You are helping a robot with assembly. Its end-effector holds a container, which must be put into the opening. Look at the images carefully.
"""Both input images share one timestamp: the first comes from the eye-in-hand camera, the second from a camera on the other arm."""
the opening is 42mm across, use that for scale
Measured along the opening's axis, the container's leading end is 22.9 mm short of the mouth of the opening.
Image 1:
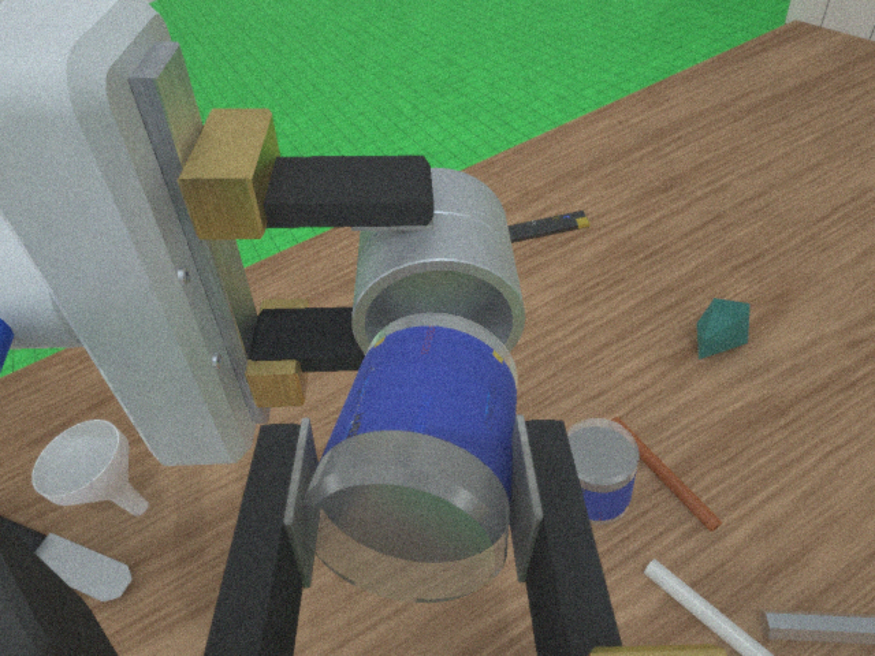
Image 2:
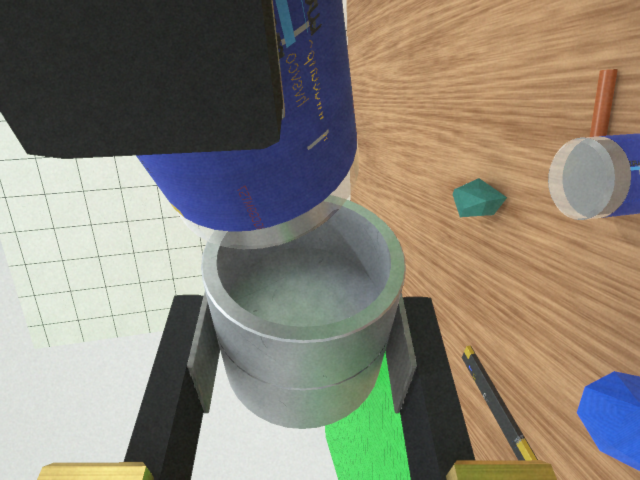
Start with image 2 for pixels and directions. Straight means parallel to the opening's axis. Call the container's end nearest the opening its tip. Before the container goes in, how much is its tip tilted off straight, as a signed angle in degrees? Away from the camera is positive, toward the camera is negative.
+11°
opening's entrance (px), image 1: (438, 327)
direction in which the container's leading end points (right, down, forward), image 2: [0.16, 0.55, 0.82]
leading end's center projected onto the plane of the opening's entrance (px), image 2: (272, 254)
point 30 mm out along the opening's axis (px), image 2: (305, 145)
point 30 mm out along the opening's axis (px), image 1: (443, 414)
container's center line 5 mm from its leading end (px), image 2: (261, 159)
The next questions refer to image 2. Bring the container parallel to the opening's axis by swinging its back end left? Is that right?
no
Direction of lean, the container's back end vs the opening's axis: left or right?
left
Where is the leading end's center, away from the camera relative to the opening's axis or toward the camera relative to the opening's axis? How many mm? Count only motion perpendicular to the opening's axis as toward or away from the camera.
toward, 0.1 mm
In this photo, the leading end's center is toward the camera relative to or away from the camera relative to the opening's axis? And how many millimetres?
toward, 0.1 mm
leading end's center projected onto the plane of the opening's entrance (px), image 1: (437, 307)
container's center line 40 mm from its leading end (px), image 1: (409, 504)
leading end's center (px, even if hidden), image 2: (267, 176)
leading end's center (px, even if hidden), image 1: (441, 372)
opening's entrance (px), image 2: (304, 253)
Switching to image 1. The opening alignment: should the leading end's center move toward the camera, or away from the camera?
away
